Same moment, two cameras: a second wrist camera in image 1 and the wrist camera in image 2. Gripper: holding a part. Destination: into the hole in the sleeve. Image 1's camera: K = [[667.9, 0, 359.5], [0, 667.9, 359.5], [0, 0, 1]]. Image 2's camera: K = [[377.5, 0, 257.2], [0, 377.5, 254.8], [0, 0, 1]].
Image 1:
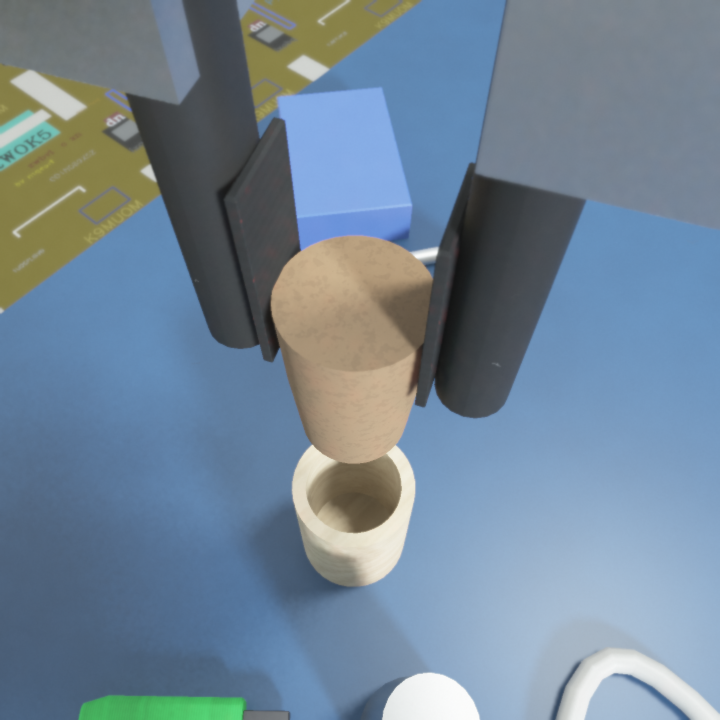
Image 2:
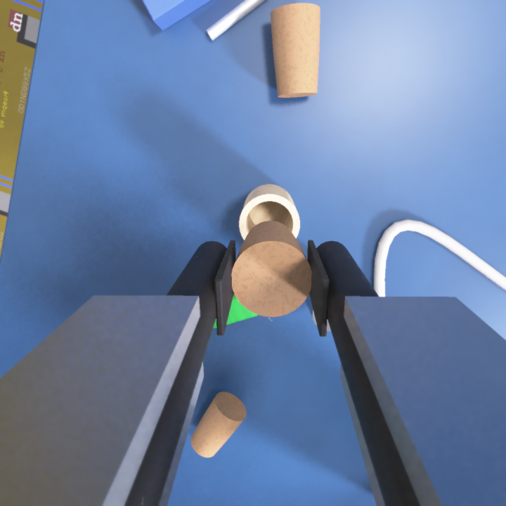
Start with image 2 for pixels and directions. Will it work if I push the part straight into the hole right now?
Yes. It's lined up and straight, so push it straight in.

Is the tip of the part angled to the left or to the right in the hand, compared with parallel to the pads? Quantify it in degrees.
1 degree left
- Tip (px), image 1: (354, 414)
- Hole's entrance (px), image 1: (353, 485)
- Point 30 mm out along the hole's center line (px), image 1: (353, 435)
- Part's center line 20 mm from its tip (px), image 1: (354, 363)
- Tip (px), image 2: (270, 245)
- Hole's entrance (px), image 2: (269, 224)
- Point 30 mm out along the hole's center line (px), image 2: (270, 239)
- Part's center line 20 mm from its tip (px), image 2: (270, 261)
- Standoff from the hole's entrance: 39.8 mm
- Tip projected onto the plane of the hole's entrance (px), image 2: (269, 224)
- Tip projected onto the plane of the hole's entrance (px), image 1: (353, 485)
